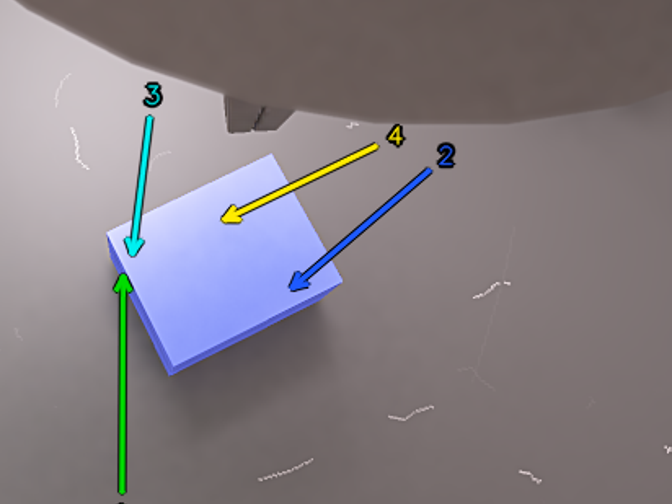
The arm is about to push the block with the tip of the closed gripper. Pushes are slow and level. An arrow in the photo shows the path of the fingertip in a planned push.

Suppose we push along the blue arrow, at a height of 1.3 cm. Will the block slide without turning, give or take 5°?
No.
